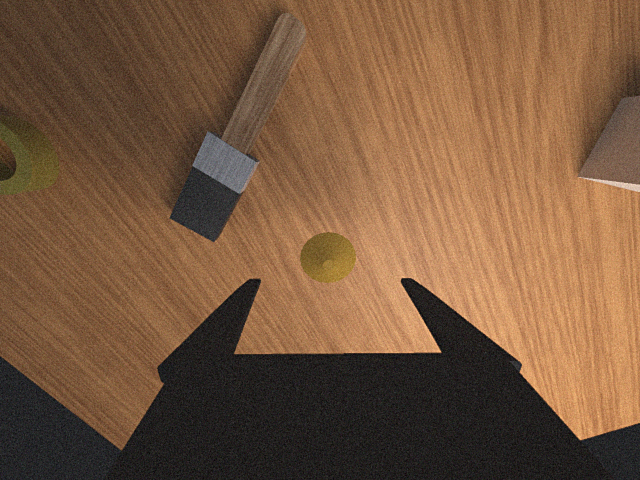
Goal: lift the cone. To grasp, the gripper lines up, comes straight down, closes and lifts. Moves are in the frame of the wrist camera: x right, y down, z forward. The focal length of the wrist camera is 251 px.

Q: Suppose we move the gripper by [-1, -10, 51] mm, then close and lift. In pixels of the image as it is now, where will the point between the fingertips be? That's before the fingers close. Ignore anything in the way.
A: [327, 258]

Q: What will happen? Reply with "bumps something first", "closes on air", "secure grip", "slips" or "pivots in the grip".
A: slips

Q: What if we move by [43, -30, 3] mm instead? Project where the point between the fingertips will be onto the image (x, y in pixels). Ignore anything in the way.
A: [397, 233]
